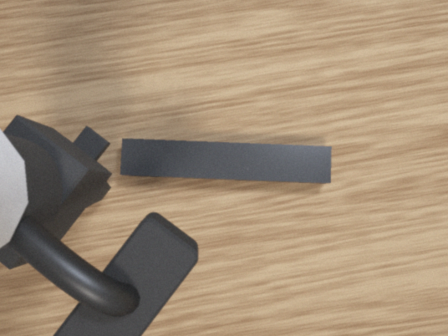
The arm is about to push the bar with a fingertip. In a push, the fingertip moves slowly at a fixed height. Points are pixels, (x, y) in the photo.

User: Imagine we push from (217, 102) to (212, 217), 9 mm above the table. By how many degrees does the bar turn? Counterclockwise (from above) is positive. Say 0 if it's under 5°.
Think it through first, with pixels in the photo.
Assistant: In the photo, it goes mostly down.
The center of mass is at (226, 161).
The push's line passes left of the center of mass.
Pushing down, left of the center of mass, turns it counterclockwise.
Answer: 42
